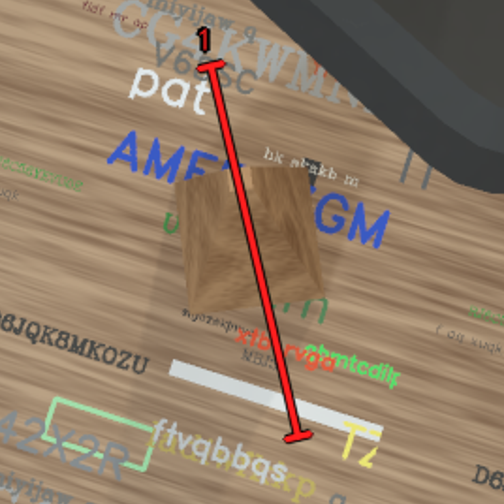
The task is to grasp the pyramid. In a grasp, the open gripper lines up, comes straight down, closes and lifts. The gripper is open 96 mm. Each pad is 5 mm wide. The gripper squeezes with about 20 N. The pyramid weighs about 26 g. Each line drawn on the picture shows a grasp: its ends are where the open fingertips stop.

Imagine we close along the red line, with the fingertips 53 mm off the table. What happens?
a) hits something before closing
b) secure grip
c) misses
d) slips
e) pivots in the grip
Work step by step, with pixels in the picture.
Open fingertips: (210, 66) and (298, 436)
Way in: clear.
The fingers overlap it by 17 mm from their tips.
Width at the pads: 13 mm
Once gripped, the pads press on it about 15° from head-on.
Weight: about 26 g
Center of mass: (246, 225), 0 mm horizontally from the middle of where it's gripped
The pads can hold that.
Answer: b
